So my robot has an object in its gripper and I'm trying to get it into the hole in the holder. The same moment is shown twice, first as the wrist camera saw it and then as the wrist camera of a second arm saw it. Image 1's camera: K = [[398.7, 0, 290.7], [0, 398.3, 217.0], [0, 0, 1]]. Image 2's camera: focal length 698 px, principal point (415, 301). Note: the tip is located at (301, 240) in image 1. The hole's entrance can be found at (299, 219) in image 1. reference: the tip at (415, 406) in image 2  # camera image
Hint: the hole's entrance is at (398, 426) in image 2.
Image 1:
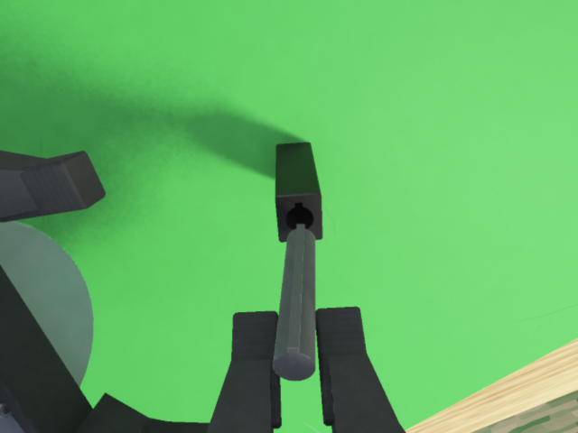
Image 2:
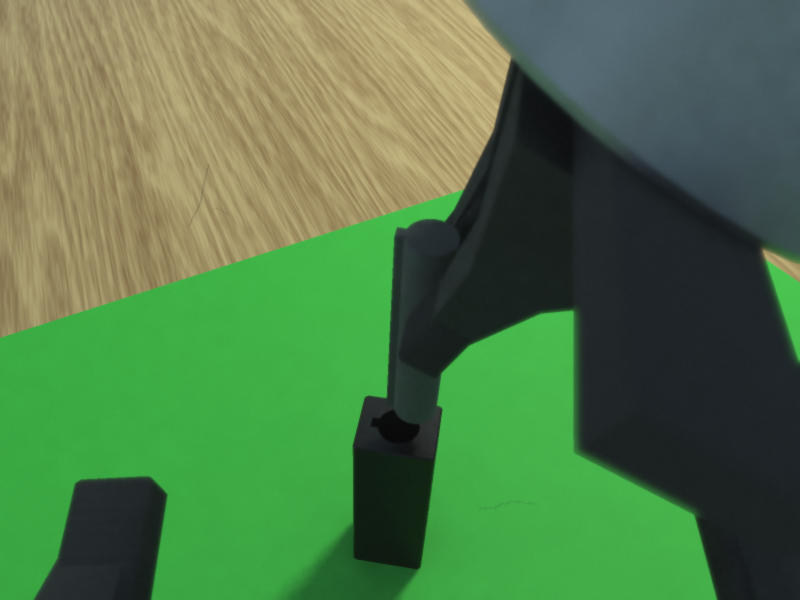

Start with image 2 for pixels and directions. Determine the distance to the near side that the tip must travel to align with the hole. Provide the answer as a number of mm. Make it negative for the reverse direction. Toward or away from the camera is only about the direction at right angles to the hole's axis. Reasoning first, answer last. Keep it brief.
Image 2: tip at (415, 406), hole at (398, 426)
Image 1: tip at (301, 240), hole at (299, 219)
Let g be the gap along the axis, d the offset away from image 2's camera, and s the offset to the right in image 2
s ≈ 3.2 mm
In image 2 it looks 4.4 mm out along the axis: 0.6 g + 0.8 d - 0.01 s = 4.4
In image 1 it looks -0.1 mm across the axis (right is positive): 1.0 d + 0.06 s = -0.1
Solving: g = 7.8 mm, d = -0.3 mm
So: -0.3
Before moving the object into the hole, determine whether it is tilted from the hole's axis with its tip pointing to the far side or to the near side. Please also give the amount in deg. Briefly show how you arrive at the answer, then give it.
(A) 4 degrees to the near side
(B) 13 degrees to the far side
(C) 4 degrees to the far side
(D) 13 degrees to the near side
If it were straight, the object would be seen about 38° from end-on
It's seen about 34° from end-on
Its tail end leans 38 - 34 = 4° to the near side, so its tip points to the far side
So: C
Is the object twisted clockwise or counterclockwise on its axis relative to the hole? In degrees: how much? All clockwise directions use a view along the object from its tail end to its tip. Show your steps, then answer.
Across its tip, its midline runs from (390, 401) to (439, 410)
Matched to the hole, that would run from (390, 402) to (439, 409)
So it's rolled about 1° clockwise
So: Clockwise, 1 degree
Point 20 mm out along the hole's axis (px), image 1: (302, 253)
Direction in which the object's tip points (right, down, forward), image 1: [0.05, -0.51, 0.86]
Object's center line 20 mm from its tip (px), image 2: (421, 347)
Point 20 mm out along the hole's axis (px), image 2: (402, 365)
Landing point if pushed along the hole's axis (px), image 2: (413, 428)
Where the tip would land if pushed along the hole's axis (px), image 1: (300, 227)
